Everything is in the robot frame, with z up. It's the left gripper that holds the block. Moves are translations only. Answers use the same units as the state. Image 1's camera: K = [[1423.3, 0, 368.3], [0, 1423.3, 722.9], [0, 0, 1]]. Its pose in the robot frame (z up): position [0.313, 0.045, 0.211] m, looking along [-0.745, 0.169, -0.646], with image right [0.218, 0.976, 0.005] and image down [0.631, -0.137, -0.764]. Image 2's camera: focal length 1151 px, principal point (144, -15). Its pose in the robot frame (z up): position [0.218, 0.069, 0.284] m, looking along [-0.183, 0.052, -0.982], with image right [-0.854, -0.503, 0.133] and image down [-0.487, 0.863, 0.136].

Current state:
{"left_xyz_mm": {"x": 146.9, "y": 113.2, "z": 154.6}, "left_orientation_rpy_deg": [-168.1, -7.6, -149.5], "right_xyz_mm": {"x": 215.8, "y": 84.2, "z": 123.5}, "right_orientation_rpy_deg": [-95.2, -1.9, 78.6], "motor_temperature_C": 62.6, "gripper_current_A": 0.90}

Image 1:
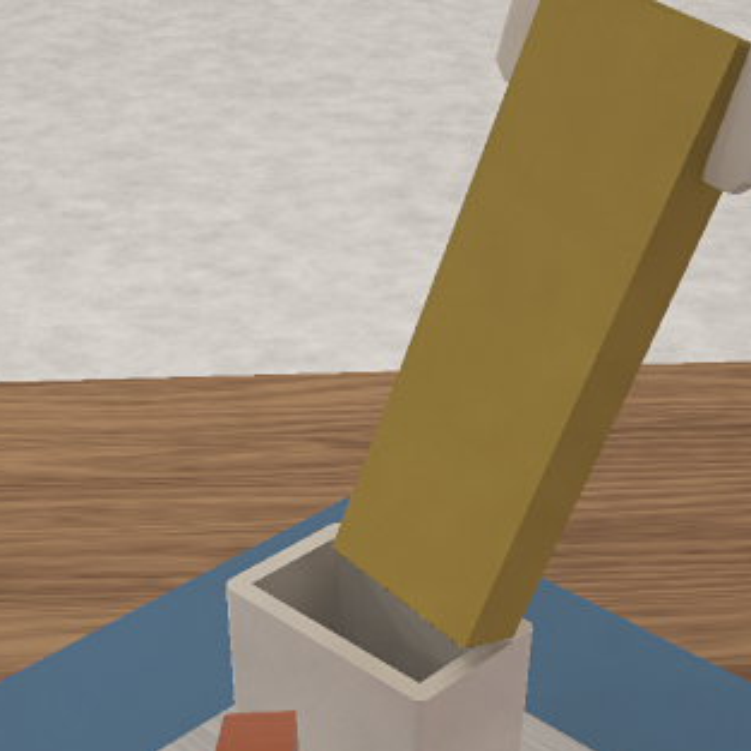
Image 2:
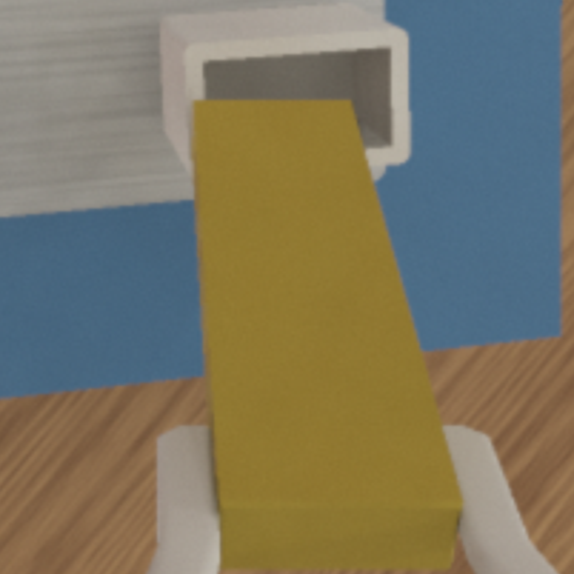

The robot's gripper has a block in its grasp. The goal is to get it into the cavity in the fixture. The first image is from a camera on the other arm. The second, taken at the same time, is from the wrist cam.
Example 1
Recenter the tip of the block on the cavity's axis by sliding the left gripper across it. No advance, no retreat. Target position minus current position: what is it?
{"x": -4.0, "y": -5.5, "z": 0.0}
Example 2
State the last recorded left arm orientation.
[-168.1, -7.6, -149.5]
